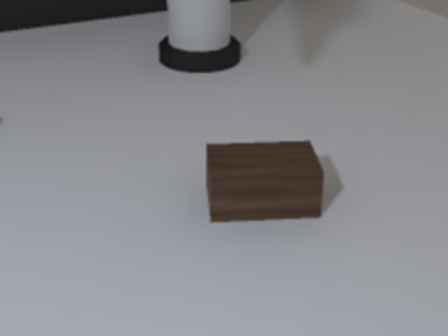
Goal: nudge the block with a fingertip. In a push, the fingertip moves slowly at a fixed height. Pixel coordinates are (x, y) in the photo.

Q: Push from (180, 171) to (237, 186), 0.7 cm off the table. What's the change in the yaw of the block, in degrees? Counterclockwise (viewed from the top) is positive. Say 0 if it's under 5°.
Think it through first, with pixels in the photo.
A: In the photo, it goes mostly right.
The center of mass is at (262, 180). Projected to the push's height, it's at (261, 193).
The push's line passes through the center of mass.
Pushing right, through the center of mass, slides it with almost no turn.
Answer: 0
